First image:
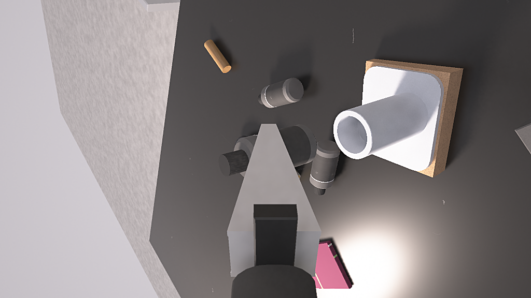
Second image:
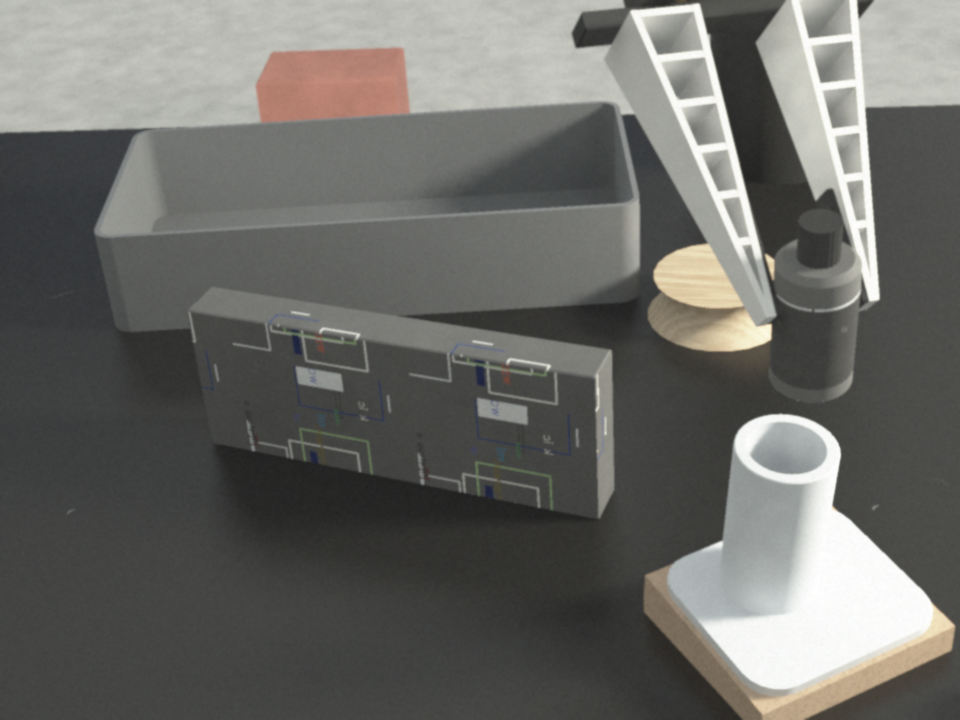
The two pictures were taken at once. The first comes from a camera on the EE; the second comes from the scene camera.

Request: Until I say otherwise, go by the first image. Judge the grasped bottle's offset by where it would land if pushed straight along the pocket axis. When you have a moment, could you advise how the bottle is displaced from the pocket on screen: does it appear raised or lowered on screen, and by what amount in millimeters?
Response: Raised, 5.1 mm
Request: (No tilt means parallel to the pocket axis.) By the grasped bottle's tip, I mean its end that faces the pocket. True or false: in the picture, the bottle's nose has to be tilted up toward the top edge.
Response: True
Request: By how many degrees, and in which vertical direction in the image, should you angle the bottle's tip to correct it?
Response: 3° up
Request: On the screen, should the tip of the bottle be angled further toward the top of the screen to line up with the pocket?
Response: Yes
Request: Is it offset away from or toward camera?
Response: Away
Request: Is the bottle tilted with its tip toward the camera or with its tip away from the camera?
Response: It's tilted 3° with its tip away from the camera.
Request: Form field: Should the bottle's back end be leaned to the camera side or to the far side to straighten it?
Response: The back end should be leaned 3° to the far side.
